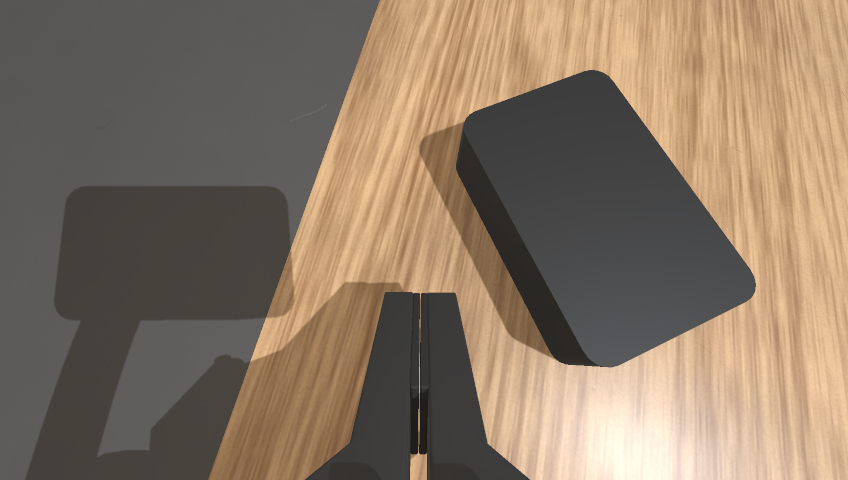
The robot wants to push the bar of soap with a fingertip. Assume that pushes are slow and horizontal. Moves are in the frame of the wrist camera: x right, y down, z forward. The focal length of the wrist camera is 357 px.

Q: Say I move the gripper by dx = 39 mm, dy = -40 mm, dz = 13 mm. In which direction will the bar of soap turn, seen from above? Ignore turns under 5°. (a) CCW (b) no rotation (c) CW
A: c
